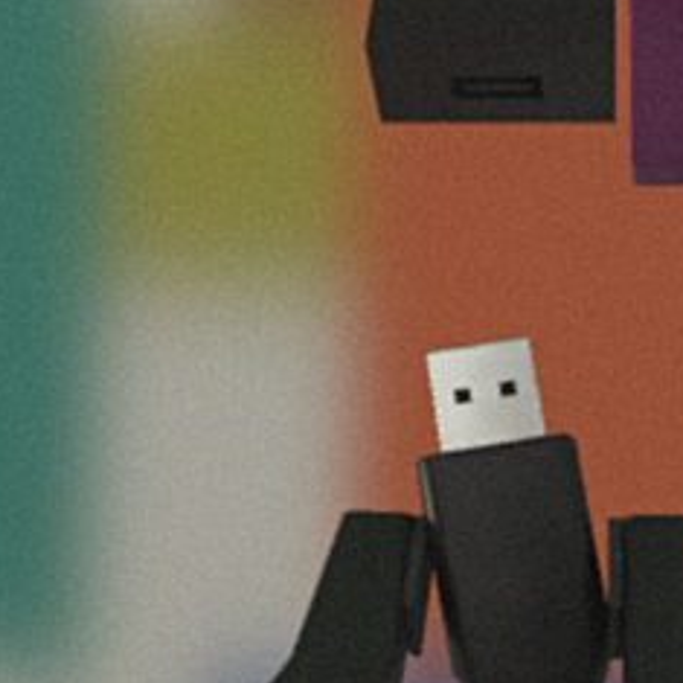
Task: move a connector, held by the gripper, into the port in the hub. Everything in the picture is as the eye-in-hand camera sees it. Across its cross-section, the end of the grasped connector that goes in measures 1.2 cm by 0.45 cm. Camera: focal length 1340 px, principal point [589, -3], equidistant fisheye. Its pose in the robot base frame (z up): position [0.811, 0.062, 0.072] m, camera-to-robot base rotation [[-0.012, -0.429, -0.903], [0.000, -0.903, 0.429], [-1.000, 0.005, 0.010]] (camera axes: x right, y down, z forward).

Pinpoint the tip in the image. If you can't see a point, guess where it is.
[478, 347]

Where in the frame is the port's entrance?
[497, 87]

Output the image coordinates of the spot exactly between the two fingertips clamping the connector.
[519, 543]

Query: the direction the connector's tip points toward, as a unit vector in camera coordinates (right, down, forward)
[-0.18, -0.90, 0.39]

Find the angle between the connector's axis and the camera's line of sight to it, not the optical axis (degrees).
81

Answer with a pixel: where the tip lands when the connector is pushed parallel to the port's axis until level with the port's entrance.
[494, 71]

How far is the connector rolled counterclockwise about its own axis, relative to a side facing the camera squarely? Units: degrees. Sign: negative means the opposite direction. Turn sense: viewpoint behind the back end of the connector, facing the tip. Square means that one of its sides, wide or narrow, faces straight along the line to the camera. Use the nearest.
1

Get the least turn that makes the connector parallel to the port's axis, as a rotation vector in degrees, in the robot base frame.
[-10, -3, 19]

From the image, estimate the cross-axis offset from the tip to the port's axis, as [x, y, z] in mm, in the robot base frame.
[-3.5, -1.1, -0.1]

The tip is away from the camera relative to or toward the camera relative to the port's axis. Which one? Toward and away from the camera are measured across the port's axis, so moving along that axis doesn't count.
toward

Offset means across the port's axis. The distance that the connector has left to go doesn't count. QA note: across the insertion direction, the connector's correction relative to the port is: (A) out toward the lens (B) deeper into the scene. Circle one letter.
B

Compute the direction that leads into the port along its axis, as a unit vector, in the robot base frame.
[-0.30, 0.95, 0.00]

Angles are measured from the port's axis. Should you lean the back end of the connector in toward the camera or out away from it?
toward

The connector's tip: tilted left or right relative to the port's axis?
left
